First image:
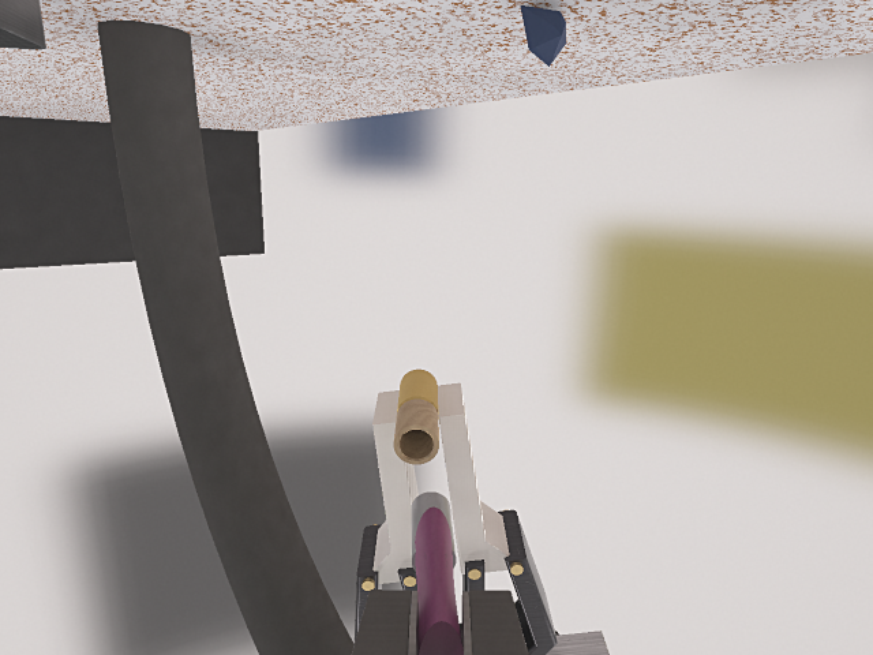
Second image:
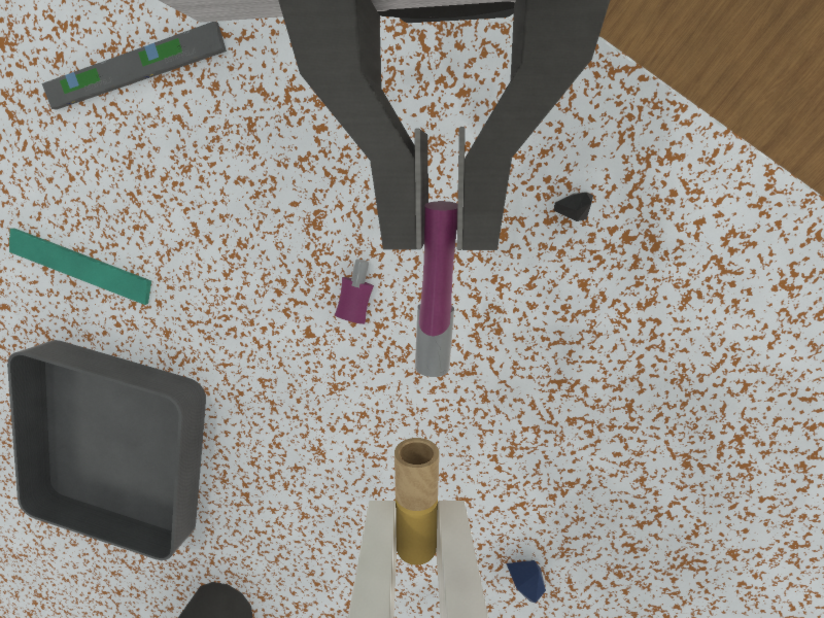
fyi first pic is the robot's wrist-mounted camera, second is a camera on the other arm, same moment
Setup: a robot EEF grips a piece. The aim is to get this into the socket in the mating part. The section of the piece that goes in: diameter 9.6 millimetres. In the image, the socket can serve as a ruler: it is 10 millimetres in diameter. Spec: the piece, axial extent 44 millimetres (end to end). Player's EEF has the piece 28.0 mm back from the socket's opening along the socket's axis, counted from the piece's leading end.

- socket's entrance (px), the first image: (416, 445)
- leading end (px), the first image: (430, 507)
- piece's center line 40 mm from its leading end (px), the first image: (440, 653)
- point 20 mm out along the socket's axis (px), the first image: (414, 487)
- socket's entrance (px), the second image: (416, 451)
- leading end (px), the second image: (432, 368)
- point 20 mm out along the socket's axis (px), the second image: (417, 393)
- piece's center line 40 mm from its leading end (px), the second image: (441, 221)
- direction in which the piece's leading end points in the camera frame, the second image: [-0.04, 0.94, 0.34]
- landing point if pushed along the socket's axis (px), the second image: (430, 452)
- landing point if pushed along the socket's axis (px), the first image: (430, 444)

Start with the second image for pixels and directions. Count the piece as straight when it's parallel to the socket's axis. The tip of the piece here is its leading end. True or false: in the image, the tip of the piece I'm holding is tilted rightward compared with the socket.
False

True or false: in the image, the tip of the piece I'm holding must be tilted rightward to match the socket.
True
